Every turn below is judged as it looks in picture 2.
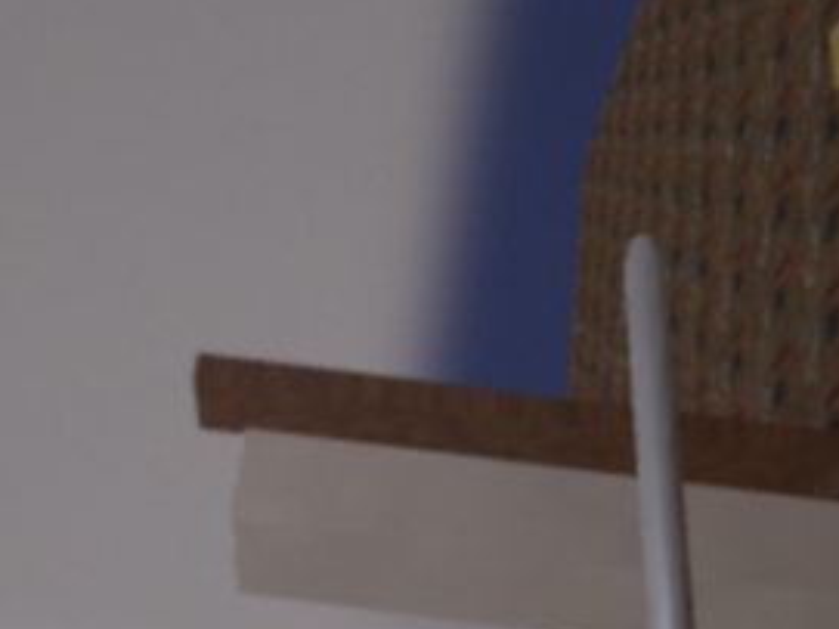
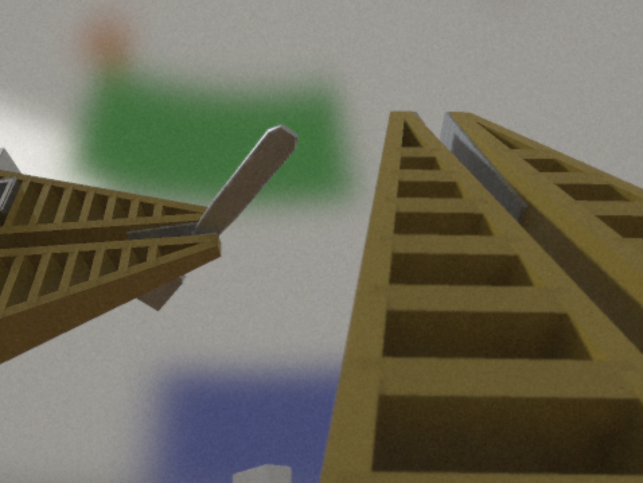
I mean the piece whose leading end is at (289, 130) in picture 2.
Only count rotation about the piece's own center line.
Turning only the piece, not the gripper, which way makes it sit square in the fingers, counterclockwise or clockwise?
counterclockwise
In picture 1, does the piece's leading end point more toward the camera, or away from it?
away
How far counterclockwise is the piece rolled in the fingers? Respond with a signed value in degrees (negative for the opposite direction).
-19.0
